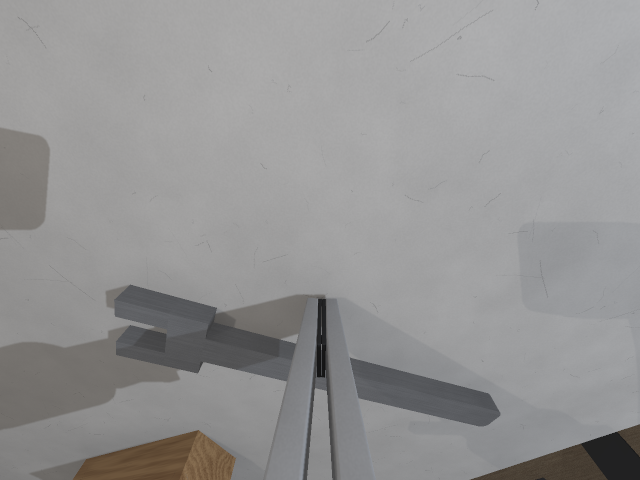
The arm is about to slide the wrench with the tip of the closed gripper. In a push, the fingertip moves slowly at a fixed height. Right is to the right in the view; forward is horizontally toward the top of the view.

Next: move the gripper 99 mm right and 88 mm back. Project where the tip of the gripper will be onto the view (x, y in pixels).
(466, 411)

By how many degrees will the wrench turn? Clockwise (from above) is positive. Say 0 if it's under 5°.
10

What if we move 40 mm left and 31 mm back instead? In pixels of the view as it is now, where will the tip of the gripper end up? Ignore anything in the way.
(253, 353)

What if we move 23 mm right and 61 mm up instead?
(393, 459)
